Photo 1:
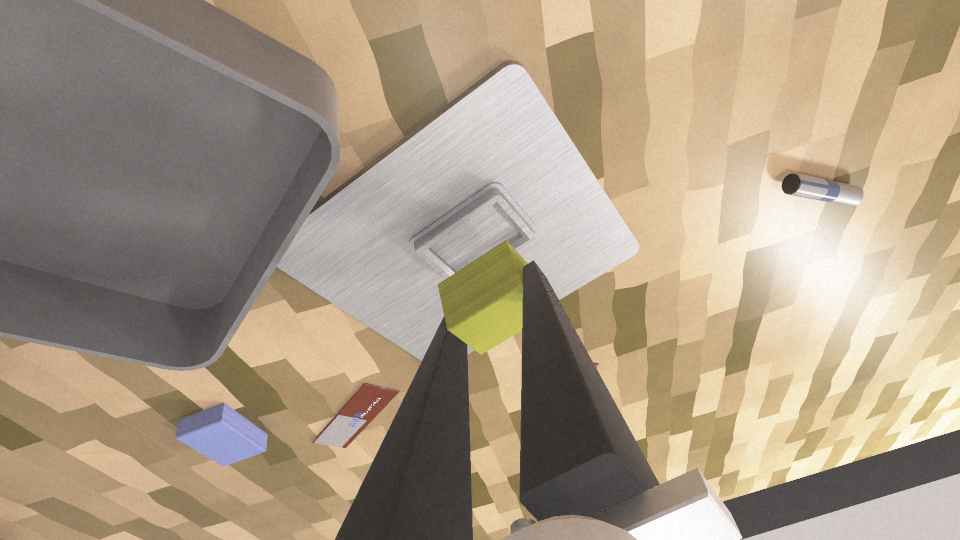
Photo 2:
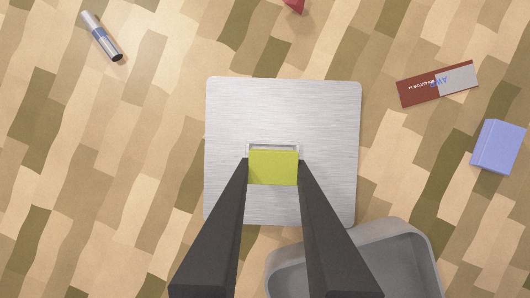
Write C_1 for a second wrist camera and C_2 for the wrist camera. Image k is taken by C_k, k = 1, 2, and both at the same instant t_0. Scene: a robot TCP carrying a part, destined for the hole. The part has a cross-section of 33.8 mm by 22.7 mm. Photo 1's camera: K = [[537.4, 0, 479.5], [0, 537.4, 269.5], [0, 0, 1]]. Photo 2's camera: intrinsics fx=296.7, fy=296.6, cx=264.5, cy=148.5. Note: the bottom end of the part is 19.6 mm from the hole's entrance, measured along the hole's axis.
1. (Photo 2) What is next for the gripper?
It's lined up and straight, so push it straight in.
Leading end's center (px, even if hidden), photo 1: (486, 276)
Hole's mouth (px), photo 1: (477, 245)
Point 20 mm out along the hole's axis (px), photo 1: (486, 277)
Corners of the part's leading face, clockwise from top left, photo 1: (439, 283), (505, 240), (532, 269), (469, 308)
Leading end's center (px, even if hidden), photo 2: (272, 164)
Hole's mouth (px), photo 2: (272, 161)
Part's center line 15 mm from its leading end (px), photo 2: (272, 166)
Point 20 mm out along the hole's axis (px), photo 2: (272, 164)
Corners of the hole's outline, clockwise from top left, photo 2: (251, 145), (294, 147), (292, 176), (250, 174)
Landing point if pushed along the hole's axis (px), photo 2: (272, 161)
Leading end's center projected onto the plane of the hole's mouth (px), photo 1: (476, 245)
